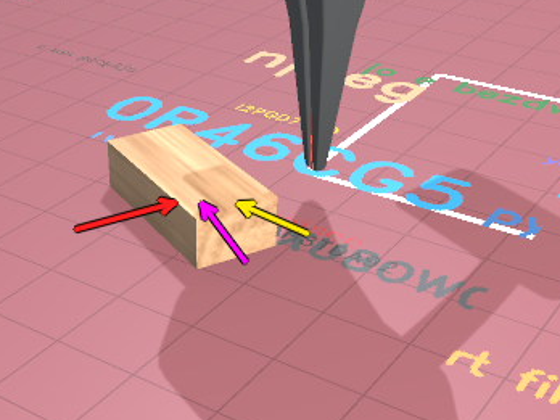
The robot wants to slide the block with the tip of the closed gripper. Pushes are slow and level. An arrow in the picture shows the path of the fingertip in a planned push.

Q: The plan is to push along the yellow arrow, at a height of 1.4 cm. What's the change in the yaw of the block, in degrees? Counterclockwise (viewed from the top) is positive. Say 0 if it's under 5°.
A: 0
